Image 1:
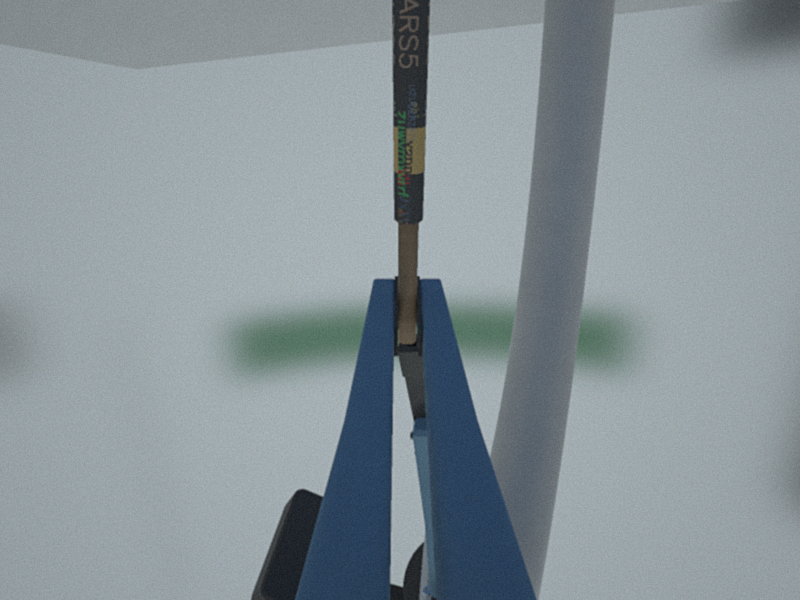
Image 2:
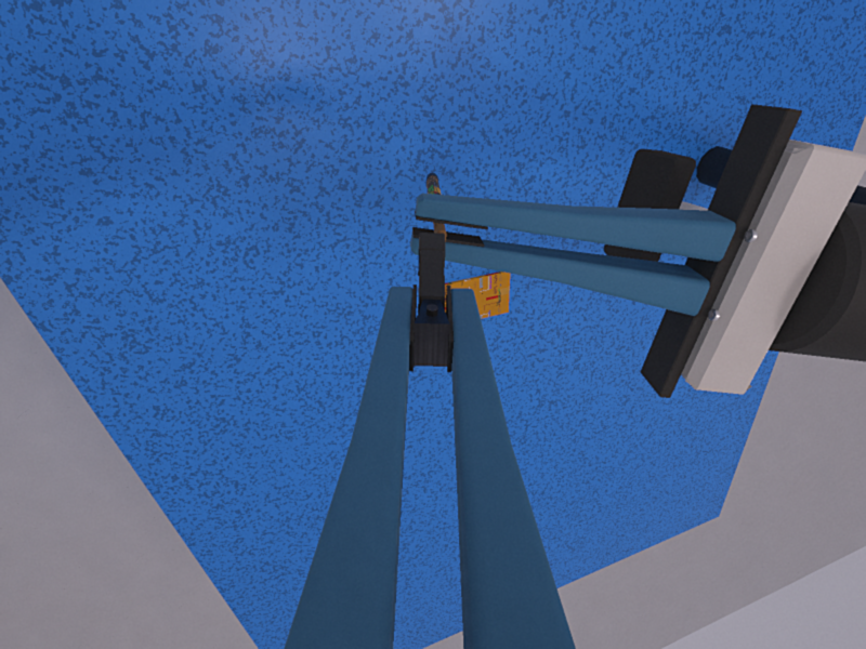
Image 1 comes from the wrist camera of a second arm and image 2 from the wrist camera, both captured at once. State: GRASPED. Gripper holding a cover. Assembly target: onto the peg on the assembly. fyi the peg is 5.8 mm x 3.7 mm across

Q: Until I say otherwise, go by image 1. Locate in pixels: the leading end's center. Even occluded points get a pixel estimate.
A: (414, 342)

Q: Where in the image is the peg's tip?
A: (407, 341)

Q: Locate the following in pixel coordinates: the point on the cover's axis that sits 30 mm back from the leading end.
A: (424, 400)

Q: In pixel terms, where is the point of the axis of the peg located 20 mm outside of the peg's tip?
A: (406, 383)

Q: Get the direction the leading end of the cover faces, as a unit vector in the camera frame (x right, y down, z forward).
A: [-0.15, -0.79, -0.59]

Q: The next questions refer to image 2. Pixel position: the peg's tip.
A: (441, 238)

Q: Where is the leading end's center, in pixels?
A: (431, 246)

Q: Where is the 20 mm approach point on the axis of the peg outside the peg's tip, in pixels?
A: (443, 257)

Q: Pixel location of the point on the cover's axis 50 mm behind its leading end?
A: (431, 329)

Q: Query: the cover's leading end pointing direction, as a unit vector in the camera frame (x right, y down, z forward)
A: [0.00, -0.58, 0.81]

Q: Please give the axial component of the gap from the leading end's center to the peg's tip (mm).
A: 3.3 mm

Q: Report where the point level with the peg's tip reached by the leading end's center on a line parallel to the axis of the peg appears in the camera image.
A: (431, 243)

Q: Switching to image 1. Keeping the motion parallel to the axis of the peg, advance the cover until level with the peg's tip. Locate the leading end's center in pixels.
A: (414, 335)

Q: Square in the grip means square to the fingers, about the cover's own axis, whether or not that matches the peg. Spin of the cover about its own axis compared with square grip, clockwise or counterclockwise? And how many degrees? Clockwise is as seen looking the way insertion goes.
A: 0°

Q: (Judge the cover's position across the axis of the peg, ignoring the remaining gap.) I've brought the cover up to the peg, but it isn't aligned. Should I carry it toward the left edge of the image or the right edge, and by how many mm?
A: The left edge, 2.5 mm

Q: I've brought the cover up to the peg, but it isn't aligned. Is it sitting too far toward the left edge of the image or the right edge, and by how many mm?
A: The right edge, 2.5 mm

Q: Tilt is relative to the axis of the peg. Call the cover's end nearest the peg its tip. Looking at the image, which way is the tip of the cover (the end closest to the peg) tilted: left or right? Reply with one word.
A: left

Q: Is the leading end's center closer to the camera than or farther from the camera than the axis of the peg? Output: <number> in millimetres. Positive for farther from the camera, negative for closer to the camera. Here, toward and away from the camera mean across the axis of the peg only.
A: 3.2

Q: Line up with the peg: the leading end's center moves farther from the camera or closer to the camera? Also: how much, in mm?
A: Closer, 3.2 mm

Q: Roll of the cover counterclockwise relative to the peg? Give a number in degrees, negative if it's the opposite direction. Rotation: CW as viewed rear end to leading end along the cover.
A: 7

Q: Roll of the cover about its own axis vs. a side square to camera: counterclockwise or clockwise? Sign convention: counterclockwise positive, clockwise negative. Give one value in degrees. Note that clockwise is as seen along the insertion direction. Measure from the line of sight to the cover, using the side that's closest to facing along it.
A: 12

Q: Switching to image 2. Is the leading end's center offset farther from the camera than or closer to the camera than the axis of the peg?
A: Farther

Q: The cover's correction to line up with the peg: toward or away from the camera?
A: Toward
